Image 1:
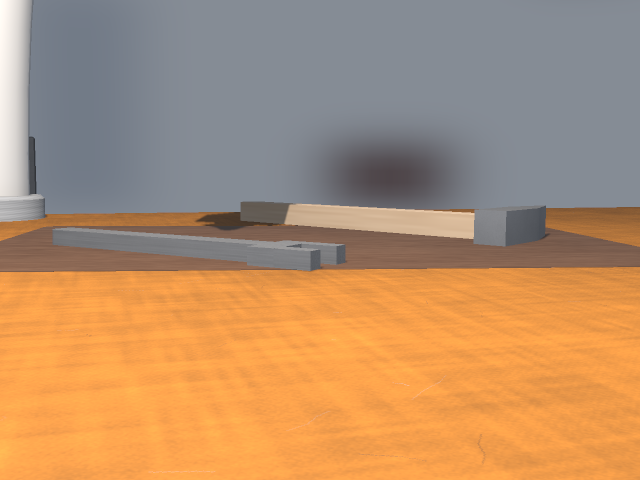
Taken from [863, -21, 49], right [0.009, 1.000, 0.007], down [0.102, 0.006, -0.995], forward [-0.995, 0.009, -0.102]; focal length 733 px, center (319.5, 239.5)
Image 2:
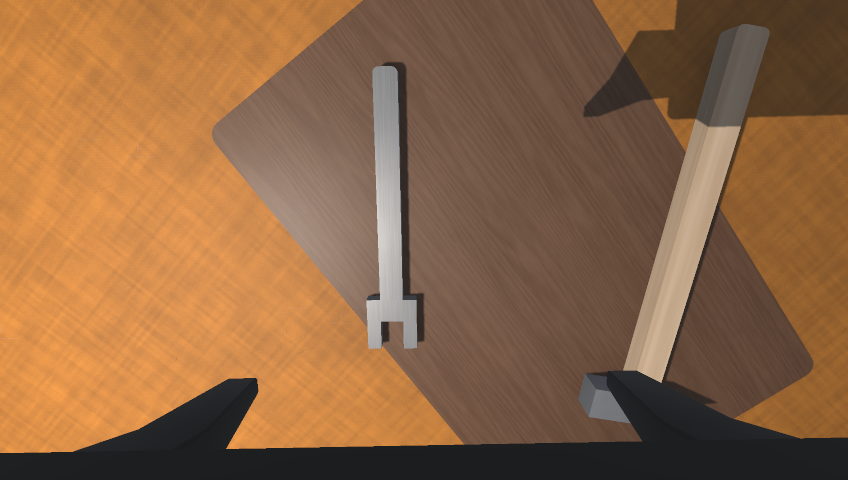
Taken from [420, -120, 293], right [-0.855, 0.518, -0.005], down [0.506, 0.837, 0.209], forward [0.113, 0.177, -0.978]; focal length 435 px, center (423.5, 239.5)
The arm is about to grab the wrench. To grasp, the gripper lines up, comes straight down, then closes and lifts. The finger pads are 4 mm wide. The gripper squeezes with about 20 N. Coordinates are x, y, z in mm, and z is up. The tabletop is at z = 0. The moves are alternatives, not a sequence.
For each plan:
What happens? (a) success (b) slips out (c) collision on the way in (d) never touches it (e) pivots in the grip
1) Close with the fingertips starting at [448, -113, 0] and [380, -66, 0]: c
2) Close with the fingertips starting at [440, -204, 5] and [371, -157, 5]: d
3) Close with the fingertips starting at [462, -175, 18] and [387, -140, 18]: d
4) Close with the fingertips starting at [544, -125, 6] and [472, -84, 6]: c
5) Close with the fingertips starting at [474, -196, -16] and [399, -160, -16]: c
